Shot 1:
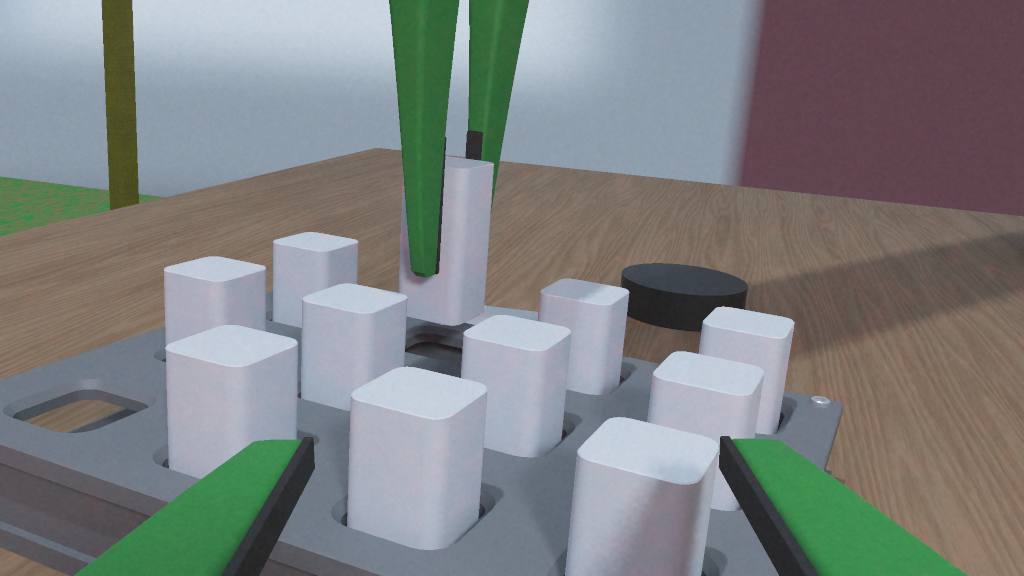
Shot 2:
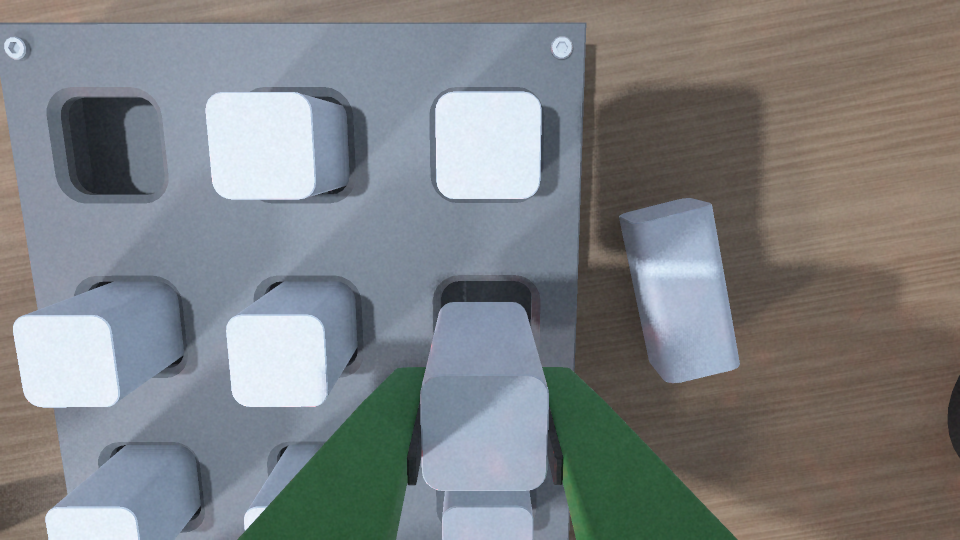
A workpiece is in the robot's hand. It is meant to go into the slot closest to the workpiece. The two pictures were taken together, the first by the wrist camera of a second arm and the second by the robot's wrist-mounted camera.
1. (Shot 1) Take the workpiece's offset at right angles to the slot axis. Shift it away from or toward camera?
Away
